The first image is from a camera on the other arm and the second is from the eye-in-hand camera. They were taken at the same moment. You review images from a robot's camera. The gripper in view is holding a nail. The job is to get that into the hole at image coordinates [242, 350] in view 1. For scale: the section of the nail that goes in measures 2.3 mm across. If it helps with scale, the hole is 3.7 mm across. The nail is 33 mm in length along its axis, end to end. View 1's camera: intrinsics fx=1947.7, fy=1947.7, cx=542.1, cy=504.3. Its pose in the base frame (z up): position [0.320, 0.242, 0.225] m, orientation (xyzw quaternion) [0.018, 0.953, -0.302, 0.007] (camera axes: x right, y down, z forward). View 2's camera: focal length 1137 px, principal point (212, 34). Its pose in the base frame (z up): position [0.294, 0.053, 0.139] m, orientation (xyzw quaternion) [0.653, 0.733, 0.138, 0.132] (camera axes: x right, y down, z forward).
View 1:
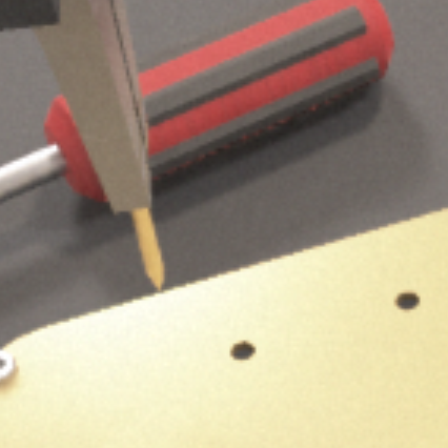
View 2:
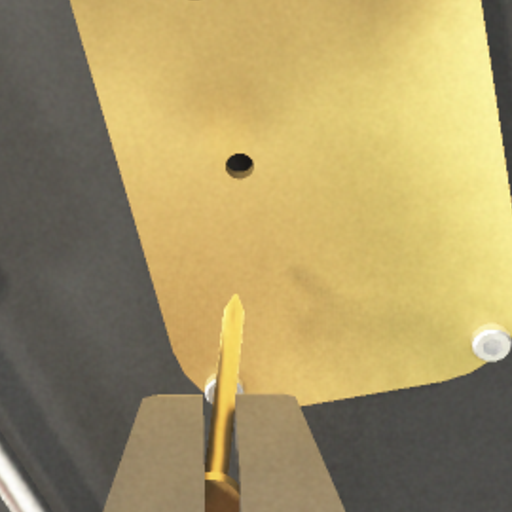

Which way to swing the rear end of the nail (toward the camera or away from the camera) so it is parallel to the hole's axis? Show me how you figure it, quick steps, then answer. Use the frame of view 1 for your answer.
If it were straight, the nail would be seen about 43° from end-on
It's seen about 47° from end-on
Its rear end leans 47 - 43 = 4° away from the camera, so its leading end points toward the camera
Final answer: toward
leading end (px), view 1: (159, 288)
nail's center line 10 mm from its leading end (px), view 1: (145, 234)
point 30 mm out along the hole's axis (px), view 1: (208, 203)
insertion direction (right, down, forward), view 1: [0.02, 0.58, 0.82]
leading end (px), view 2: (236, 294)
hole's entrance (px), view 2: (239, 166)
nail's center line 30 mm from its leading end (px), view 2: (215, 480)
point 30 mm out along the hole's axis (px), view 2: (242, 307)
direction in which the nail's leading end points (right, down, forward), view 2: [0.08, -0.37, 0.93]
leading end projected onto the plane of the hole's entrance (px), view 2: (235, 228)
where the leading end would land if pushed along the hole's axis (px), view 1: (178, 356)
